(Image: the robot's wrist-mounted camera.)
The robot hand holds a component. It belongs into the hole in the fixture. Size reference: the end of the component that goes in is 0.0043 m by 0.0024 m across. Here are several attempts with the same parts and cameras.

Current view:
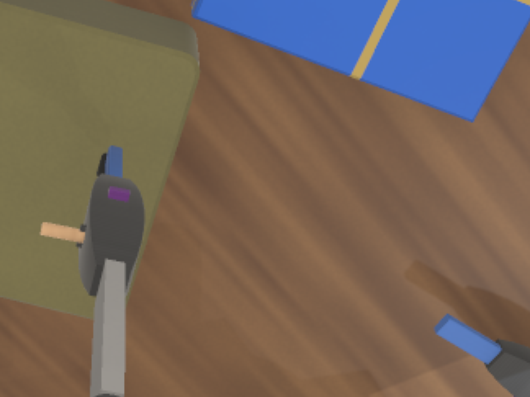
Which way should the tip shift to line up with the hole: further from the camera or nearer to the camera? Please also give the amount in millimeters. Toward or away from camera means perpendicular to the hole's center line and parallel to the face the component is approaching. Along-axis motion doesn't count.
further, 3 mm
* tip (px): (113, 157)
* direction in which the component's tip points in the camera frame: [0.00, -0.51, 0.86]

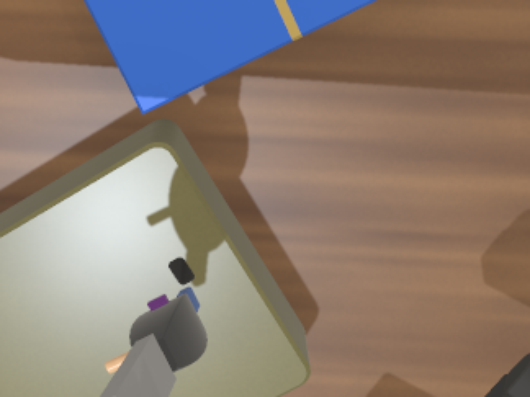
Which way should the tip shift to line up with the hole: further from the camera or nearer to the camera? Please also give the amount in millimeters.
nearer, 3 mm
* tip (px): (189, 299)
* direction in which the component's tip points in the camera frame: [0.17, -0.19, 0.97]

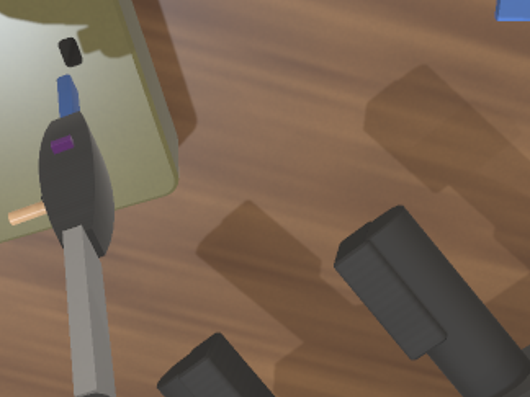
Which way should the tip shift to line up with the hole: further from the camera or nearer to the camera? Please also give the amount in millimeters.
nearer, 1 mm
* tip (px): (67, 85)
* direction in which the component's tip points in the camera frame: [-0.09, -0.65, 0.76]

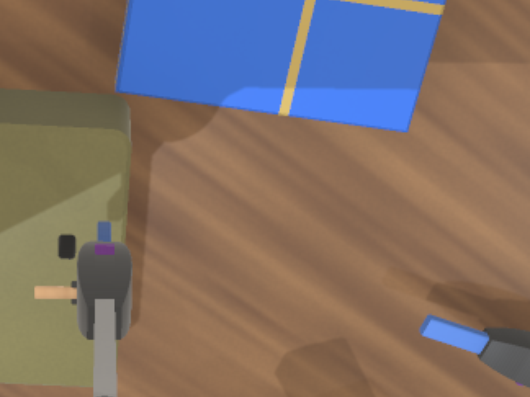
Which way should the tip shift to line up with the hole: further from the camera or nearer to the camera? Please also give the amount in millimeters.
further, 6 mm
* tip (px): (104, 232)
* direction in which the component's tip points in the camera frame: [-0.02, -0.34, 0.94]

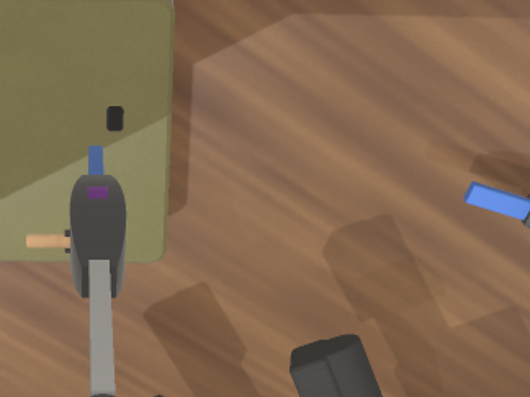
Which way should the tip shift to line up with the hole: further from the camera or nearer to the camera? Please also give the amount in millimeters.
further, 2 mm
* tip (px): (95, 156)
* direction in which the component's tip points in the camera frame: [-0.03, -0.51, 0.86]

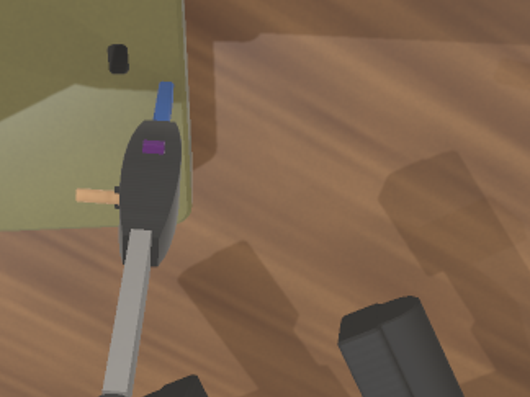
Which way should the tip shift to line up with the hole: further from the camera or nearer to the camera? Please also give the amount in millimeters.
nearer, 5 mm
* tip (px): (166, 92)
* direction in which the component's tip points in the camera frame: [0.11, -0.63, 0.76]

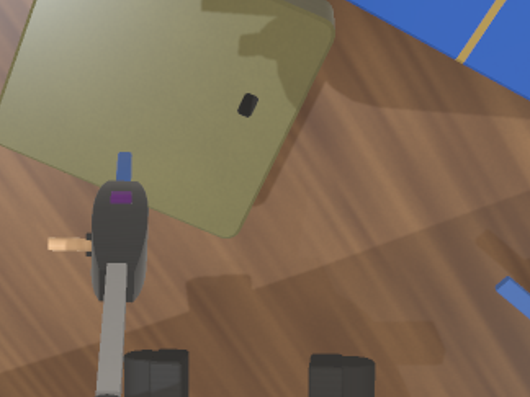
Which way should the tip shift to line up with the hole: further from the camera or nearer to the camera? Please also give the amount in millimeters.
further, 3 mm
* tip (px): (124, 162)
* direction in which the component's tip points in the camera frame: [0.03, -0.50, 0.87]

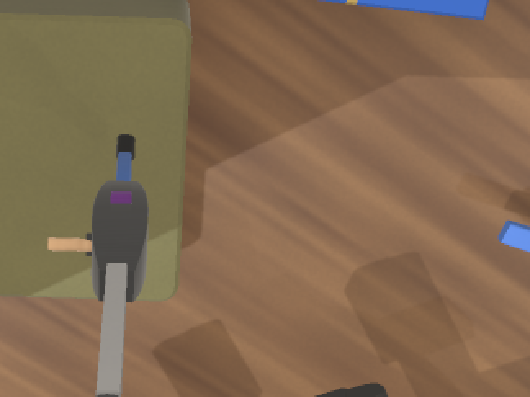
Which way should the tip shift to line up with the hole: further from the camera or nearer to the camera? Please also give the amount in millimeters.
0 mm
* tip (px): (124, 162)
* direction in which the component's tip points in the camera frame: [0.03, -0.50, 0.87]
